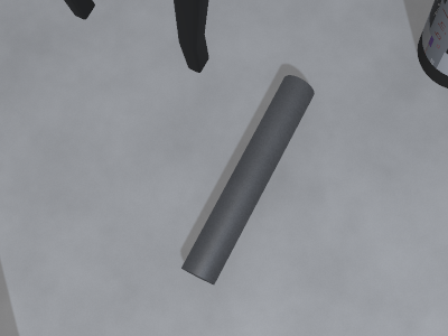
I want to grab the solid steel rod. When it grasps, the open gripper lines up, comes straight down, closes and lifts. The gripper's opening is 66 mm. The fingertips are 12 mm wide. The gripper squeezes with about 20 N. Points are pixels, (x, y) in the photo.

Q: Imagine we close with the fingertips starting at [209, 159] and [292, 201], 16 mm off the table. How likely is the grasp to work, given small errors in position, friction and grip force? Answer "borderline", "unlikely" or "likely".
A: borderline
